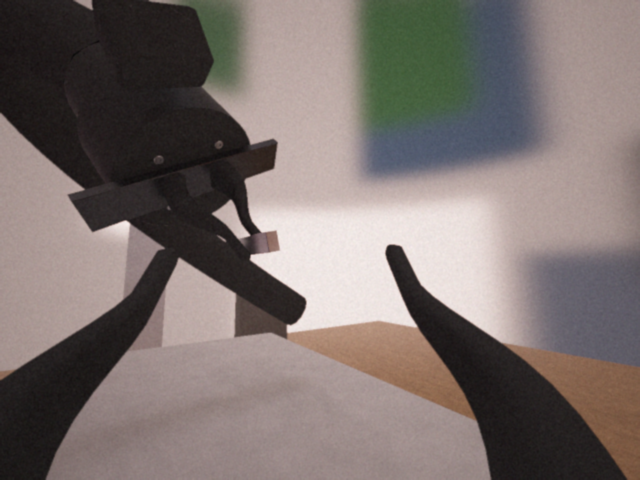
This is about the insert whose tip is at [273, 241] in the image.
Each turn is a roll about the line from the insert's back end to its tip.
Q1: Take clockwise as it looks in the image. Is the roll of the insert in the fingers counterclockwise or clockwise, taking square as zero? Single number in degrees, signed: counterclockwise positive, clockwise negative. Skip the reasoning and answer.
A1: -17
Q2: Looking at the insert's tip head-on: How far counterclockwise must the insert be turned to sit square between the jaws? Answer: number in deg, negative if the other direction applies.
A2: 17
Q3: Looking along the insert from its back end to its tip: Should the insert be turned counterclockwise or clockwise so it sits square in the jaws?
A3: clockwise
